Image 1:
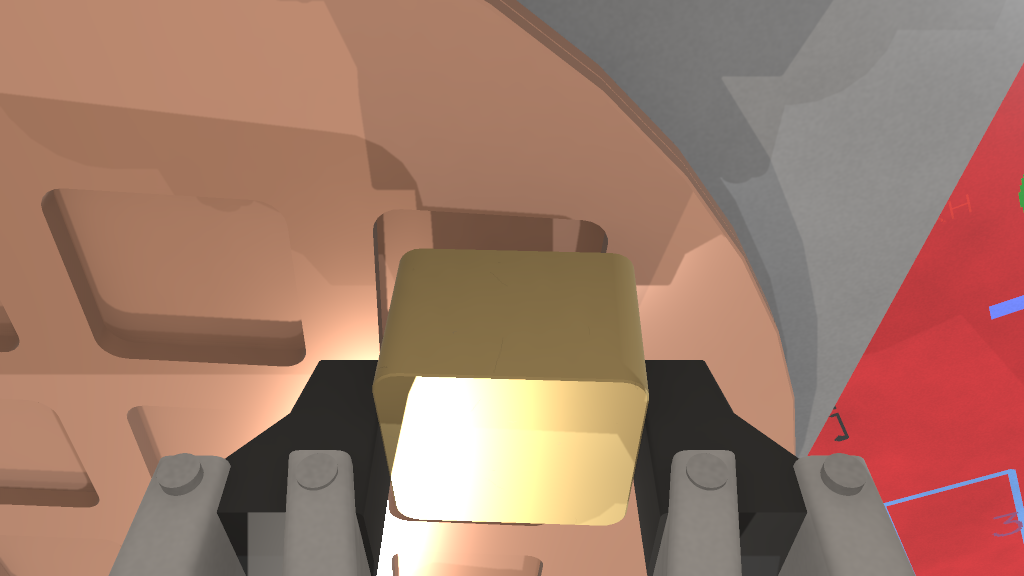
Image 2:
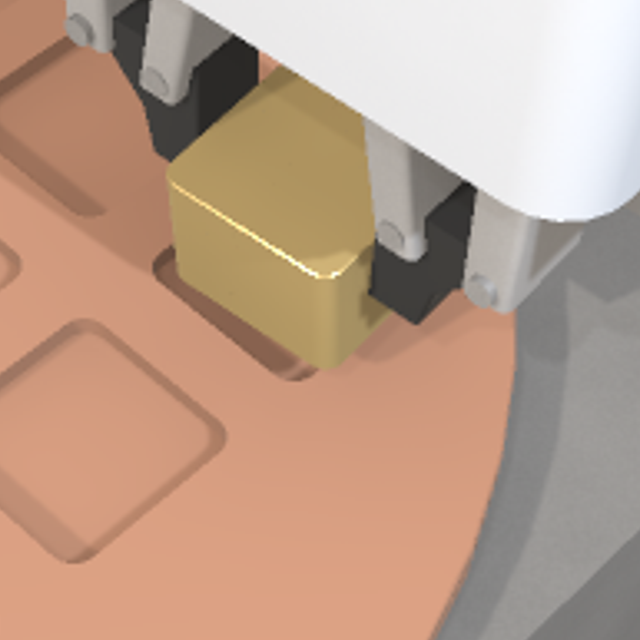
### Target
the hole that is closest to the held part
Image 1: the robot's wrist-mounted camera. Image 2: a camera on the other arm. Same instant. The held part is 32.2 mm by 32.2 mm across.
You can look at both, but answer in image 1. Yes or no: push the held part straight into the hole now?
No. Tilt the held part's tail end 2.1° to the right and 2.2° nearer to the camera, pivoting on its leading end. Turn it 4.3° clockwise, as seen from its tail end. Shift the held part 4.5 mm to the left. Then guide it straight in.
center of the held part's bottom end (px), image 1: (516, 331)
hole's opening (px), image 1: (486, 303)
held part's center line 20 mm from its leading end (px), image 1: (510, 444)
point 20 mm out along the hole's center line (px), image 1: (482, 403)
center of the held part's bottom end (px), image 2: (314, 259)
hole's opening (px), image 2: (291, 268)
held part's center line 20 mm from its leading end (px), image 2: (312, 171)
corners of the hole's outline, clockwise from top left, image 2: (140, 267), (288, 155), (440, 269), (294, 390)
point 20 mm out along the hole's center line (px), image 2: (295, 183)
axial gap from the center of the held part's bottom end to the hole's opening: 6.1 mm
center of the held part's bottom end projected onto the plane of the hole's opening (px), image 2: (312, 283)
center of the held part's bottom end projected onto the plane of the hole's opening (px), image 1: (515, 304)
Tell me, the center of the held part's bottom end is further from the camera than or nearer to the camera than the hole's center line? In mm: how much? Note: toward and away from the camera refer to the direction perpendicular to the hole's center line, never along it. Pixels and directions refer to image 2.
nearer, 2.8 mm
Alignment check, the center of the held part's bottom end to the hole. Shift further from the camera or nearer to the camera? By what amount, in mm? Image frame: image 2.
further, 2.8 mm
